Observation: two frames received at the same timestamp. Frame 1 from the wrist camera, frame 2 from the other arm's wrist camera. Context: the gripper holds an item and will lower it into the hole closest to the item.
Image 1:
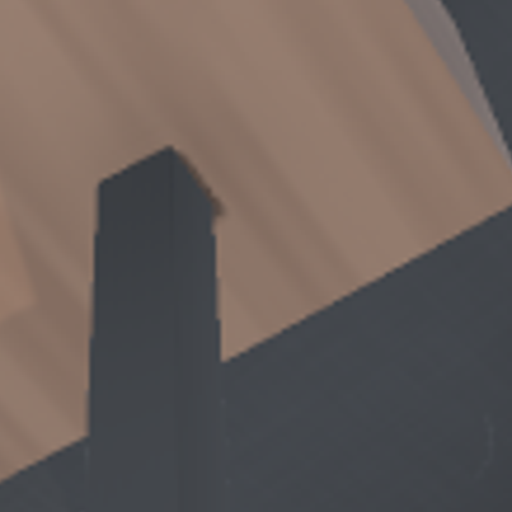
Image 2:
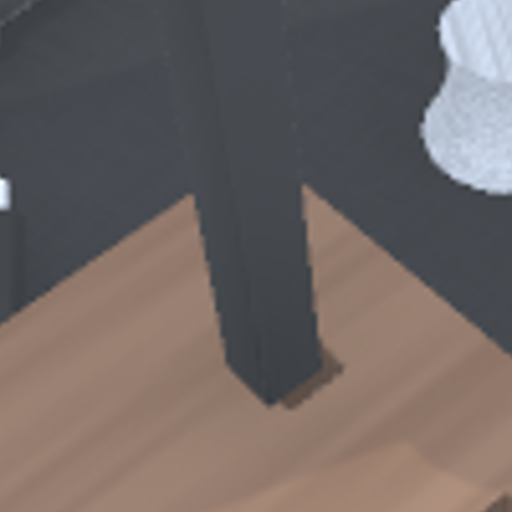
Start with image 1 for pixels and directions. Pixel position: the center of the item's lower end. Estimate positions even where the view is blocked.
(155, 193)
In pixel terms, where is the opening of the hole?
(165, 205)
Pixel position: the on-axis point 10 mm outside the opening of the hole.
(172, 275)
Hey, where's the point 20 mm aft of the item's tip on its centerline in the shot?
(156, 339)
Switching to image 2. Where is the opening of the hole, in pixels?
(294, 365)
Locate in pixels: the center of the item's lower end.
(274, 368)
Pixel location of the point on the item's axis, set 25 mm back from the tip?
(251, 217)
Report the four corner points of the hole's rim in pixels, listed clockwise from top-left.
(242, 364), (298, 323), (345, 366), (290, 408)
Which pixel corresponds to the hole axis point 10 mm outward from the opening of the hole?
(286, 305)
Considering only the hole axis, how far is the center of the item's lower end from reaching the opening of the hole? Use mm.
1.2 mm
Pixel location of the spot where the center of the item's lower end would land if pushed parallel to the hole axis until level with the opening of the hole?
(275, 374)
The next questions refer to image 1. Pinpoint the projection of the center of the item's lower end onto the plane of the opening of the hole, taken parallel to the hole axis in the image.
(154, 185)
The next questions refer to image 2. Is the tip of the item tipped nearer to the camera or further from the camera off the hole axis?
further
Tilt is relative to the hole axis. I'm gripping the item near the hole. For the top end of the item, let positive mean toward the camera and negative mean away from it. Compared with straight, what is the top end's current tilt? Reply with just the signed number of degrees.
3
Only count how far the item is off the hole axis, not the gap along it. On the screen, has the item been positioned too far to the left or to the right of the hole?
It has been positioned too far to the left.
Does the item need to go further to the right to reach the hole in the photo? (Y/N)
Y
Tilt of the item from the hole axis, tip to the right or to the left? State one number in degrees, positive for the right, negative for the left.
1
